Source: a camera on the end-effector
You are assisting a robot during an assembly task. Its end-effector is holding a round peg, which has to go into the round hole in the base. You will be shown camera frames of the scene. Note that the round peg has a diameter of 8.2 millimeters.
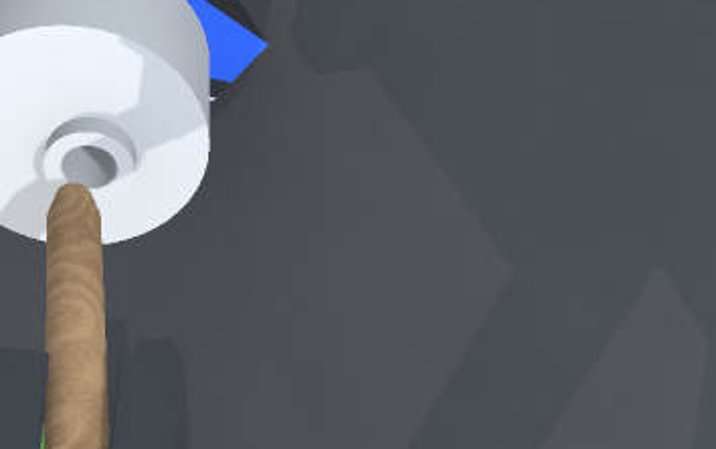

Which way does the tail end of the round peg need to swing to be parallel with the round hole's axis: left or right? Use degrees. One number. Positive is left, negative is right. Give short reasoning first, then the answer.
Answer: Tip at [73, 196]
30 mm back along its center line: [75, 339]
If it were straight, that would be at [51, 336]
The difference has a component of 24.2 px right
At about 7.27 px/mm, that's 24.2 / 7.27 = 3.3 mm
Its tail end leans asin(3.3 / 30) = 6° that way, so its tip points left
=> 6
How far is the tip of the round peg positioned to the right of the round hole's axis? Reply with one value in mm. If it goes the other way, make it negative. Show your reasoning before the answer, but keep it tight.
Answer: Tip at [73, 196], round hole at [88, 168]
Gap along the axis ≈ 5.2 mm
Pushed straight in, it lands at [76, 175]
Its miss has a component of 11.1 px left
Scale that way ≈ 6.27 px/mm
Offset = 11.1 / 6.27 = 1.8 mm
=> -1.8
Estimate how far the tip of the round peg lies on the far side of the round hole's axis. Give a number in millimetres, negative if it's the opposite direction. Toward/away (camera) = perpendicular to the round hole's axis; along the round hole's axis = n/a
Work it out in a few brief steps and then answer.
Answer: Tip at [73, 196], round hole at [88, 168]
Gap along the axis ≈ 5.2 mm
Pushed straight in, it lands at [76, 175]
Its miss has a component of 8.3 px to the far side
Scale that way ≈ 4.84 px/mm
Offset = 8.3 / 4.84 = 1.7 mm
=> 1.7
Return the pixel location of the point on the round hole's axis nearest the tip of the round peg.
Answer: [85, 189]
